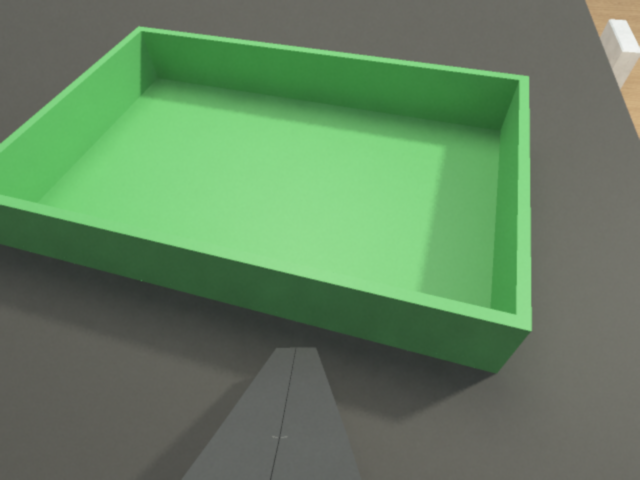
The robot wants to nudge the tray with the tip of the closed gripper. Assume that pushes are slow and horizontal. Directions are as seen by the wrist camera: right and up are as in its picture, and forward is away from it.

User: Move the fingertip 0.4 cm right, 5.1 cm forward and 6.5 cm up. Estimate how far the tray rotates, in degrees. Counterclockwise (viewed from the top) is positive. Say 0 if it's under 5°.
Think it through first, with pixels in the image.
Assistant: The push goes from (296, 361) to (311, 181).
In the image, it goes mostly up.
The center of mass is at (274, 168).
The push's line passes right of the center of mass.
Pushing up, right of the center of mass, turns it counterclockwise.
Answer: 15

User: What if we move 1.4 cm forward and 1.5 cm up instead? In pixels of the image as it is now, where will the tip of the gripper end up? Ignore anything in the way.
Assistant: (299, 308)

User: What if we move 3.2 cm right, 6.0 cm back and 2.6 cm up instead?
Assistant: (459, 311)
